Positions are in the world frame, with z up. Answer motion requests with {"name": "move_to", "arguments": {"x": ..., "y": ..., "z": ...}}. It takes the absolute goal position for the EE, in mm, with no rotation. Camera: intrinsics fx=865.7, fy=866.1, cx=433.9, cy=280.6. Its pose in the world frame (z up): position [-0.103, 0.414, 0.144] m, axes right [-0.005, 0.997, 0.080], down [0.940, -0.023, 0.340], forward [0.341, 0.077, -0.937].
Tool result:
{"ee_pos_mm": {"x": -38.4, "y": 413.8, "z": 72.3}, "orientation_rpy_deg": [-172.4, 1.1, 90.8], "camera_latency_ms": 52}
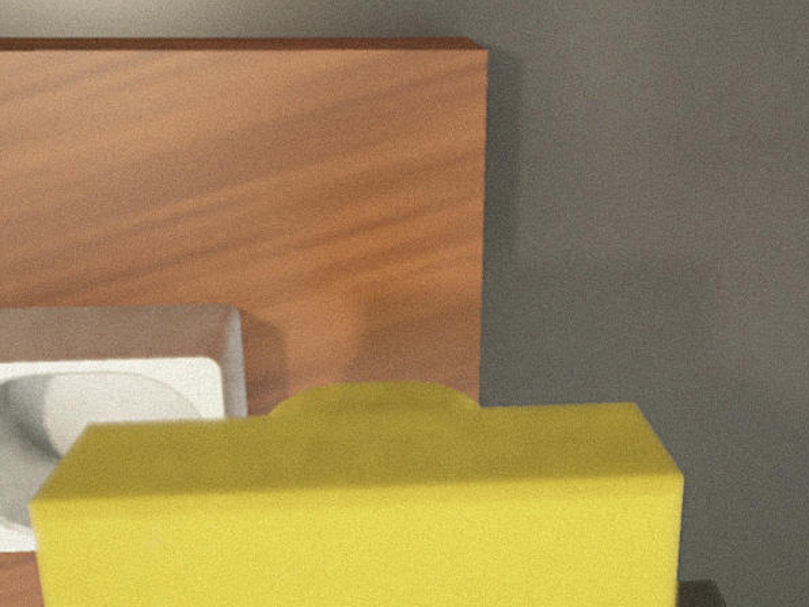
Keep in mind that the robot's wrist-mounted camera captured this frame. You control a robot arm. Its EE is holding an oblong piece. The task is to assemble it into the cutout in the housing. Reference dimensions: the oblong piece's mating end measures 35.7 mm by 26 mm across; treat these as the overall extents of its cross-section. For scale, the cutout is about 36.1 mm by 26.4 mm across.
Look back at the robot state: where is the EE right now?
{"x": -38.4, "y": 413.8, "z": 72.3}
